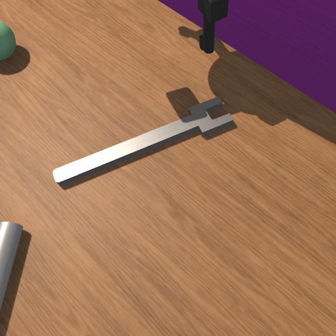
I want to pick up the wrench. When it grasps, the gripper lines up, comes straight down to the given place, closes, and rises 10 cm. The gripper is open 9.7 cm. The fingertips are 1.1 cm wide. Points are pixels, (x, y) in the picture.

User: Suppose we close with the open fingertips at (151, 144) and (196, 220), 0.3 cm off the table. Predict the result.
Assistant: A finger hits the wrench on the way in.
